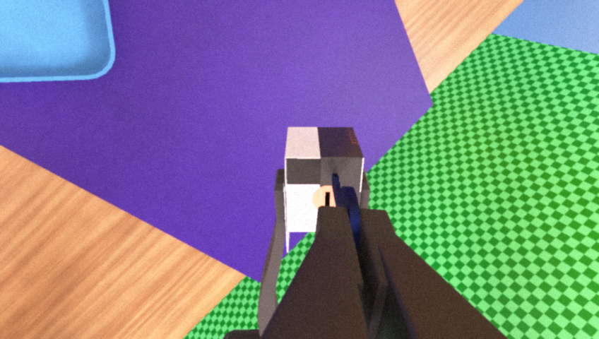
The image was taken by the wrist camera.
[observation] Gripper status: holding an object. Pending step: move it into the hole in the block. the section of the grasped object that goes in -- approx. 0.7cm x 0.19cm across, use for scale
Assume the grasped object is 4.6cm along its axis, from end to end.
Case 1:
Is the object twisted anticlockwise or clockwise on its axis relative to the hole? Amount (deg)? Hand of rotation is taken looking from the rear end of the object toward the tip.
Clockwise, 4 deg

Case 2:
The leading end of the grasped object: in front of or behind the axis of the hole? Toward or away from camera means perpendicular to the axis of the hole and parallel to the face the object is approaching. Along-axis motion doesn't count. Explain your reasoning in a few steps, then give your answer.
Tip at (334, 175), hole at (327, 199)
Gap along the axis ≈ 1.0 mm
Pushed straight in, it lands at (334, 174)
Its miss has a component of 23.5 px toward the viewer
Scale that way ≈ 2.12 px/mm
Offset = 23.5 / 2.12 = 11.1 mm
So: In front

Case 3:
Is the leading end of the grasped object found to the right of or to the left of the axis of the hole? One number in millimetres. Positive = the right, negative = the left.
4.2

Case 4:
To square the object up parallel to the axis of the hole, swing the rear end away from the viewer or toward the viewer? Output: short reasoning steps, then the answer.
Tip at (334, 175)
20 mm back along its center line: (340, 204)
If it were straight, that would be at (339, 202)
The difference has a component of 1.7 px away from the viewer
At about 2.43 px/mm, that's 1.7 / 2.43 = 0.7 mm
Its rear end leans asin(0.7 / 20) = 2° that way, so its tip points toward the viewer
So: Toward

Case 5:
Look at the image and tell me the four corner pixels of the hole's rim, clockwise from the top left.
(325, 191), (330, 191), (329, 206), (324, 206)

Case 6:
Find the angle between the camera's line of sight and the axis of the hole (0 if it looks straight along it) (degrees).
32 deg

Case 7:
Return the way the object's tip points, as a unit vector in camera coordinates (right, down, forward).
[-0.02, -0.48, 0.88]
